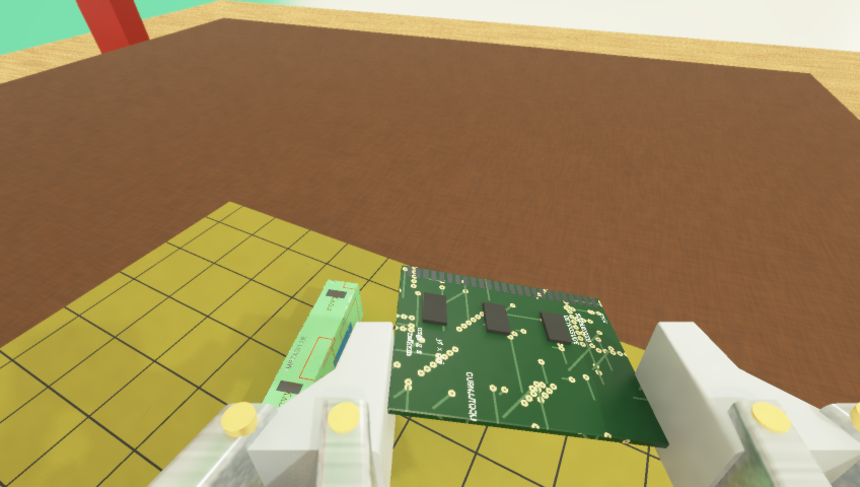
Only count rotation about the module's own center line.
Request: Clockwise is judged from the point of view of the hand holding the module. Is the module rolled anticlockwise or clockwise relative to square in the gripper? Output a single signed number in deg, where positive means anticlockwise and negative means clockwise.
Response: -12.2
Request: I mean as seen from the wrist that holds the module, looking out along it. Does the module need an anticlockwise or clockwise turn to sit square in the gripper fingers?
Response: anticlockwise
